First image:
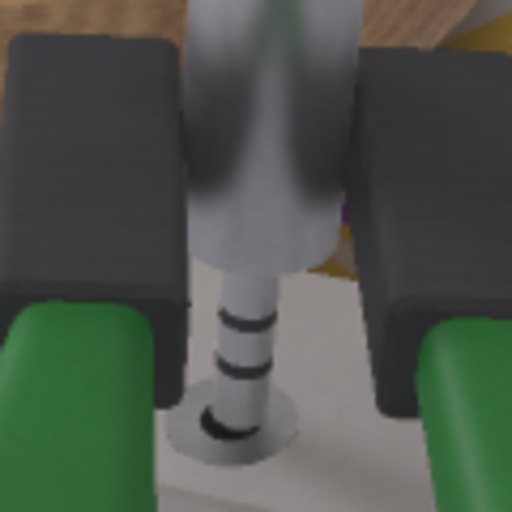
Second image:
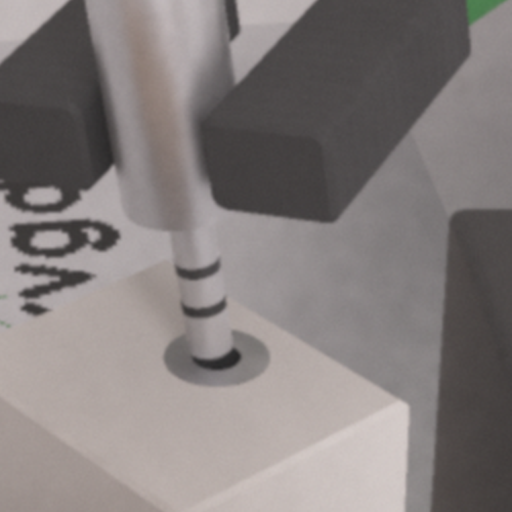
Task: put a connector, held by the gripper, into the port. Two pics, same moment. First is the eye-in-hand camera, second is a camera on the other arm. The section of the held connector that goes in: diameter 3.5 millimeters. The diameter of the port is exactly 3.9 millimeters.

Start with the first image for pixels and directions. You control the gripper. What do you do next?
Tilt the connector's top 6.8 deg left and 3.6 deg towards the camera, pivoting on its tip. Shift the connector 0.5 mm left. Then push it straight in.
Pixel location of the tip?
(238, 417)
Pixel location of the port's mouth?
(230, 420)
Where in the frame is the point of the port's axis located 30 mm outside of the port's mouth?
(205, 12)
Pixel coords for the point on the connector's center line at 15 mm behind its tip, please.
(256, 214)
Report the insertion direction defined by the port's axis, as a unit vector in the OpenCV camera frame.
[0.07, 0.85, 0.52]
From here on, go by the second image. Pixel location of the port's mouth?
(216, 357)
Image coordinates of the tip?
(211, 351)
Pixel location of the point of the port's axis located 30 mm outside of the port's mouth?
(216, 9)
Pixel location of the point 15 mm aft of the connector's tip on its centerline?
(184, 185)
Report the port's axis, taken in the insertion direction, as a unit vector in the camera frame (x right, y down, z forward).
[0.03, 0.87, 0.49]
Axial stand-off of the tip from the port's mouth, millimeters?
0.3 mm
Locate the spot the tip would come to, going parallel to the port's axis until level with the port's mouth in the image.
(211, 354)
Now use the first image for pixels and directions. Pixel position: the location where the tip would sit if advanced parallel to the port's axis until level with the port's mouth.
(238, 421)
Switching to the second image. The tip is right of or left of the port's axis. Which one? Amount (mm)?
0.4 mm left
